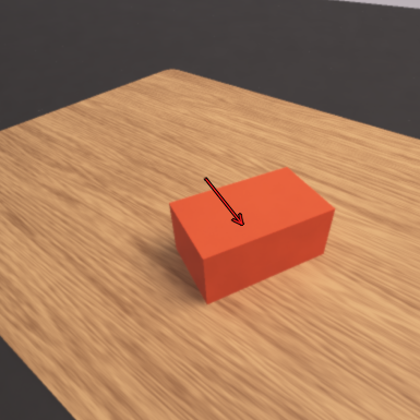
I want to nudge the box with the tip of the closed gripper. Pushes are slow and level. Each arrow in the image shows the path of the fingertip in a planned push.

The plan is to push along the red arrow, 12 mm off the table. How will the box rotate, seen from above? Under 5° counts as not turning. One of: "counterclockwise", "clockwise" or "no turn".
no turn
